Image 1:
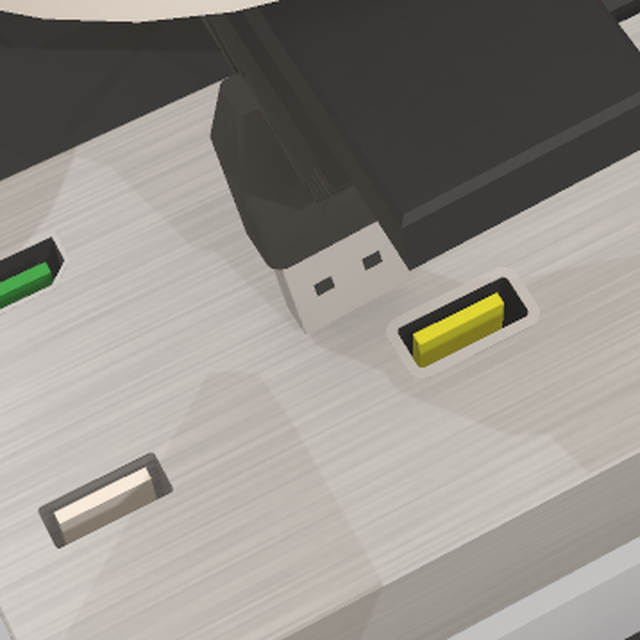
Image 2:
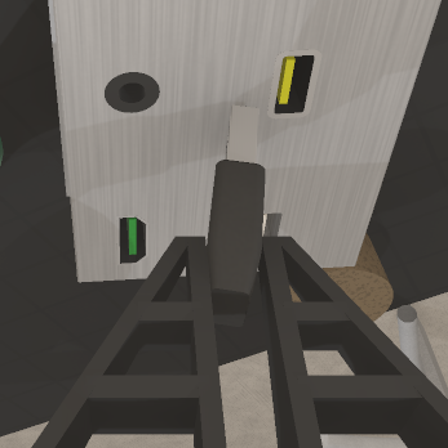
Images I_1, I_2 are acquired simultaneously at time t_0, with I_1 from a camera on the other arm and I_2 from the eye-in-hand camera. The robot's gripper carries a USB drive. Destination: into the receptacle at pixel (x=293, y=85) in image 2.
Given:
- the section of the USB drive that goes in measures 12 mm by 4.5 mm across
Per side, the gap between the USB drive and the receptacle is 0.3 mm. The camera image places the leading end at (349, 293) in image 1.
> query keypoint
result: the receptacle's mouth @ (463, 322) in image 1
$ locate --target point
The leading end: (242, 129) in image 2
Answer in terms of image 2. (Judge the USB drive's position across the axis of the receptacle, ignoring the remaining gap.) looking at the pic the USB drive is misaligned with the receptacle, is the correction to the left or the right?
to the right
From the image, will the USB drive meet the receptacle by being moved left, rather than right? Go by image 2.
No
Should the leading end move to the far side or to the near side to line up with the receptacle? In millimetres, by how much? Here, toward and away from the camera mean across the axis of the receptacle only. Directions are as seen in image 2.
near side, 5.7 mm
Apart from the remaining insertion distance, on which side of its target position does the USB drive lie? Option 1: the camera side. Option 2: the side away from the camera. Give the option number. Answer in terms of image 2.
2
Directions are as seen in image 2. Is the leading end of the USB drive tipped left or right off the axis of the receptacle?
right
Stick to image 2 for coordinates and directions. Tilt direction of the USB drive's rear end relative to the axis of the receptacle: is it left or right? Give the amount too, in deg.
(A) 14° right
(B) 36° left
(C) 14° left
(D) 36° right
C
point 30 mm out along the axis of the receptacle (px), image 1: (467, 165)
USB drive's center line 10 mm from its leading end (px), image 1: (328, 230)
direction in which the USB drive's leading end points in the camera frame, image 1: [0.18, 0.63, 0.76]
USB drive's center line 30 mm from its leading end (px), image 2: (228, 294)
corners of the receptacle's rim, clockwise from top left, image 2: (283, 56), (315, 54), (303, 112), (273, 113)
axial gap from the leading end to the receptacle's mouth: 1.0 mm
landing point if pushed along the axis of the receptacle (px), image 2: (241, 125)
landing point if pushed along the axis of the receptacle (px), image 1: (350, 298)
